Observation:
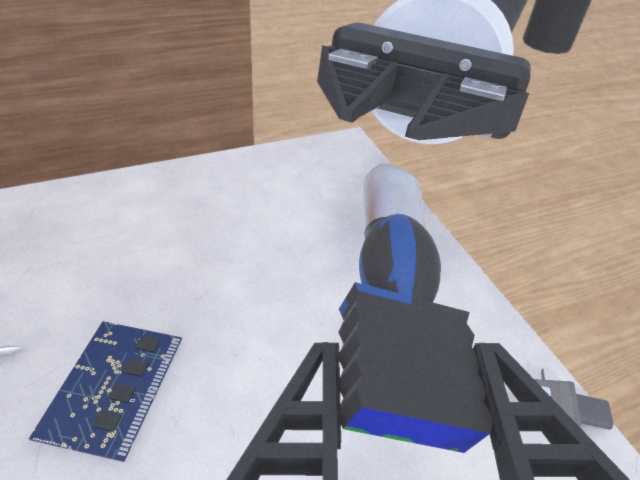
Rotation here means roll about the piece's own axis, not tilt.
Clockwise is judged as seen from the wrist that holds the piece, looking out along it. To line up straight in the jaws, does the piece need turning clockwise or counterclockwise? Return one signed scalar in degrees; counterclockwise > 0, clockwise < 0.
19
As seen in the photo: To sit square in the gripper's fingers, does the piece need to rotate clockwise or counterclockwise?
Counterclockwise
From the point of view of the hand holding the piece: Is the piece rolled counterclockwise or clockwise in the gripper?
Clockwise
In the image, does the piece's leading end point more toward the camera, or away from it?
Away
